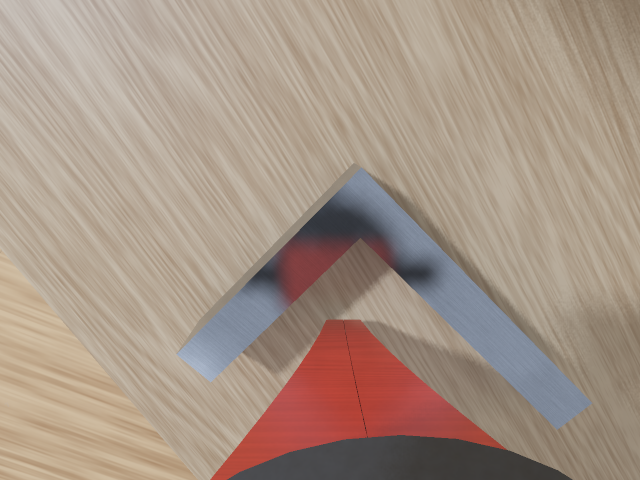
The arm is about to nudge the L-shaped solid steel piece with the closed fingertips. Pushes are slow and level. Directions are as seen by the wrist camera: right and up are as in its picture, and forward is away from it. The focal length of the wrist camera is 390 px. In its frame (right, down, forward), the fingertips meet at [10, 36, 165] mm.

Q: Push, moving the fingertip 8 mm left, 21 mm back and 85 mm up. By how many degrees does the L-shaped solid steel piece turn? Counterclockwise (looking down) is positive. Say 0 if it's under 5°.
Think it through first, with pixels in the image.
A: The push goes from [343, 325] to [325, 107].
In the image, it goes mostly up.
The center of mass is at [384, 290]. Projected to the push's height, it's at [382, 286].
The push's line passes left of the center of mass.
Pushing up, left of the center of mass, turns it clockwise.
Answer: -32

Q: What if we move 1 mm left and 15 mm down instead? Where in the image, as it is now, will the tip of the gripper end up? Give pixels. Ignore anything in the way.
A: [341, 359]
